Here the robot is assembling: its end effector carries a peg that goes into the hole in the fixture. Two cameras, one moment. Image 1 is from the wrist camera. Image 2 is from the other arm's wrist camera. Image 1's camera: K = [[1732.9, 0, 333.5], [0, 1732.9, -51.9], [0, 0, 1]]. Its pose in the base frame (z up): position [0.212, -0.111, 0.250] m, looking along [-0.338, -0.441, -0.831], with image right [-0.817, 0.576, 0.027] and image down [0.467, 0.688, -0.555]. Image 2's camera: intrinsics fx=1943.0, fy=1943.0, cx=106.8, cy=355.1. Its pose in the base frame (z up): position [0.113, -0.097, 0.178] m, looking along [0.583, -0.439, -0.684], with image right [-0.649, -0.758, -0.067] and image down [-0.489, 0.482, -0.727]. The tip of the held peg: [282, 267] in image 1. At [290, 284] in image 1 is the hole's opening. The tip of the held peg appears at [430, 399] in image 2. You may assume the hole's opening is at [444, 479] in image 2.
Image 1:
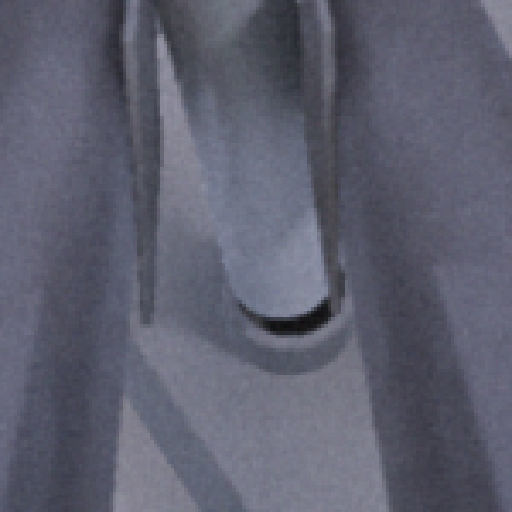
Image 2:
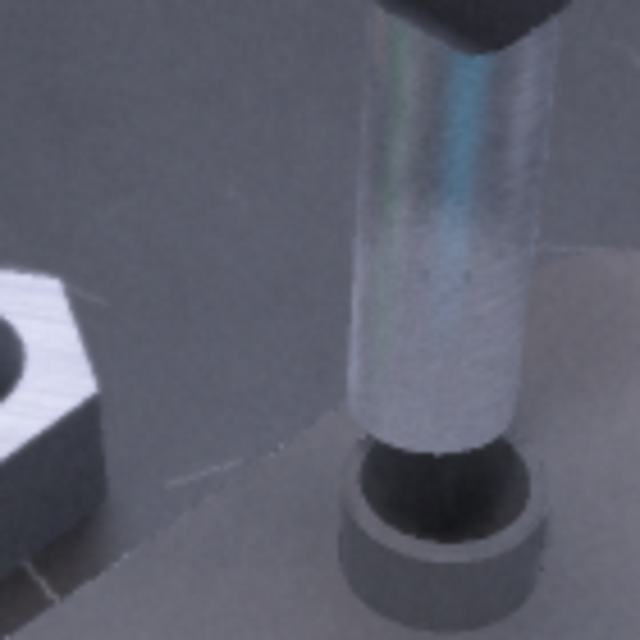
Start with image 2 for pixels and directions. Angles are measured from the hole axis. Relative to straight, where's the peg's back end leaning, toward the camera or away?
It's leaning away from the camera.
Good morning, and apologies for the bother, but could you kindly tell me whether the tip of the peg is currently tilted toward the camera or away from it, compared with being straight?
Toward
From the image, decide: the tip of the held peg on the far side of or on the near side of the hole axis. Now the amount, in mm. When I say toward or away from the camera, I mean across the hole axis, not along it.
0 mm
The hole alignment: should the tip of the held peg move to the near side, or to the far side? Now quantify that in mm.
0 mm
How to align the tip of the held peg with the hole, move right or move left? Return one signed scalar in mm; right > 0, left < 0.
+1
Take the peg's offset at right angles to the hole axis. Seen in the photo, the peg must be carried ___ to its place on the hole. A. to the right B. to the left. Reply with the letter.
A
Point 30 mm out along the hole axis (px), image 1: [291, 153]
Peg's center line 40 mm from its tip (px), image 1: [237, 53]
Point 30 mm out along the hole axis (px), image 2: [471, 126]
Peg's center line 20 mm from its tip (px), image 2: [452, 140]
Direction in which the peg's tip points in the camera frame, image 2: [0.03, 0.79, 0.61]
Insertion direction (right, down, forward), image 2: [0.07, 0.73, 0.68]
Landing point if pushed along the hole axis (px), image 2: [425, 473]
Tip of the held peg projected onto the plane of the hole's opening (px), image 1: [282, 294]
